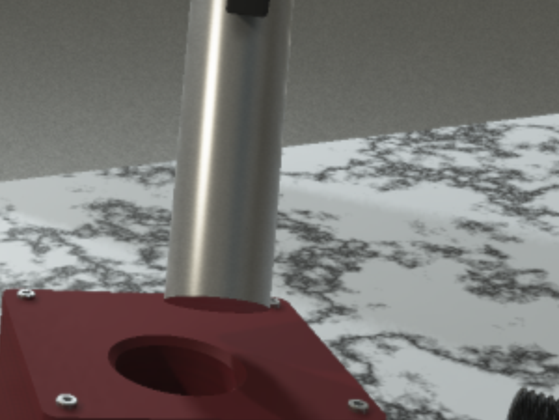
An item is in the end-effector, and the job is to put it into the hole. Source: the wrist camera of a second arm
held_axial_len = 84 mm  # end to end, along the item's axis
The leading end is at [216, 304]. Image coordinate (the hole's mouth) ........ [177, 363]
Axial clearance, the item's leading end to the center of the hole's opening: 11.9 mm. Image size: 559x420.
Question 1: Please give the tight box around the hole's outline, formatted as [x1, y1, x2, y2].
[116, 338, 238, 392]
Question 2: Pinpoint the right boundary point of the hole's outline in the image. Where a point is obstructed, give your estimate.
[238, 374]
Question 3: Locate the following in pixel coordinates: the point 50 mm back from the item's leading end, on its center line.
[234, 91]
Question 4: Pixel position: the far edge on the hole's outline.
[181, 340]
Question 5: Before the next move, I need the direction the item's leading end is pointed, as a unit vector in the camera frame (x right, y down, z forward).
[-0.10, 0.98, -0.16]
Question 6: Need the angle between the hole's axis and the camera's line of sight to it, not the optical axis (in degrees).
66 degrees
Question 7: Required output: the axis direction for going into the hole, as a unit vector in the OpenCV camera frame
[-0.10, 0.93, 0.35]
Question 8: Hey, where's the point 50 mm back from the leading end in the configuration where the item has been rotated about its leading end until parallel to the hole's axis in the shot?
[252, 86]
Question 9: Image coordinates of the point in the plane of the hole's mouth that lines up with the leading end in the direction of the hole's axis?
[208, 352]
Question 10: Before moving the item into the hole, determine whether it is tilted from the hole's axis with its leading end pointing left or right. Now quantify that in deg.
Right, 4 degrees
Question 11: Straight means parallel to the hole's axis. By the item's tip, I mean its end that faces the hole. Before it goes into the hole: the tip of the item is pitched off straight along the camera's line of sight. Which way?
Toward the lens
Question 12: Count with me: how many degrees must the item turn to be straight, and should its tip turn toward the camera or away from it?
30 degrees, away from the camera.
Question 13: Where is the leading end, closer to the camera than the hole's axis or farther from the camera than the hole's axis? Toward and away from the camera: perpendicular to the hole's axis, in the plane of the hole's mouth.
Farther
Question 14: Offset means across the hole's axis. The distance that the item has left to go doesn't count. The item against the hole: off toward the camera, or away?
away
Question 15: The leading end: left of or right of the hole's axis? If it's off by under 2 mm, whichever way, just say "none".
Right
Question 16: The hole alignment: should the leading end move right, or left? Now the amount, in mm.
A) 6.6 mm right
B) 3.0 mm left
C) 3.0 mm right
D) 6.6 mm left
D
